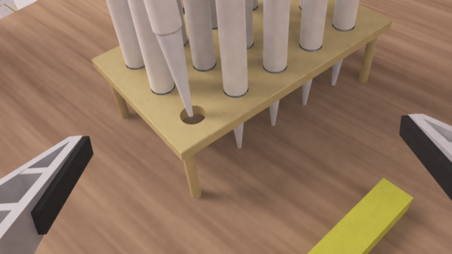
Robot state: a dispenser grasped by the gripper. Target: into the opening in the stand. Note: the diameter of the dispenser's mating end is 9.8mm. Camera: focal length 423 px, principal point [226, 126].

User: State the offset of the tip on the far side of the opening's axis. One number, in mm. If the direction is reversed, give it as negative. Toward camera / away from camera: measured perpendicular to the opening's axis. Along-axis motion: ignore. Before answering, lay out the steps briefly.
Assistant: Tip at [190, 115], opening at [192, 114]
Gap along the axis ≈ 0.3 mm
Pushed straight in, it lands at [190, 115]
Its miss has a component of 0.7 px nearer to the camera
Scale that way ≈ 1.67 px/mm
Offset = 0.7 / 1.67 = 0.4 mm
Answer: -0.4

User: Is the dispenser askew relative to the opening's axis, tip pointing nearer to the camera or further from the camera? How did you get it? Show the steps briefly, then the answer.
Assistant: If it were straight, the dispenser would be seen about 44° from end-on
It's seen about 52° from end-on
Its top leans 52 - 44 = 8° further from the camera, so its tip points nearer to the camera
Answer: Nearer

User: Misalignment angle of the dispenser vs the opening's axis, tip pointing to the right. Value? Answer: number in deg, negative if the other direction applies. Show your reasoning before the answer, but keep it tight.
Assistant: Tip at [190, 115]
50 mm back along its center line: [161, 6]
If it were straight, that would be at [172, 14]
The difference has a component of 9.1 px to the left
At about 2.91 px/mm, that's 9.1 / 2.91 = 3.1 mm
Its top leans asin(3.1 / 50) = 4° that way, so its tip points to the right
Answer: +4
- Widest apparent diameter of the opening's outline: 26 px
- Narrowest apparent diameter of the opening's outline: 19 px
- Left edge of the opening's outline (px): [179, 117]
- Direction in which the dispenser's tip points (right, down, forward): [0.15, 0.75, 0.65]
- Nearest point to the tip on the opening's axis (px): [192, 114]
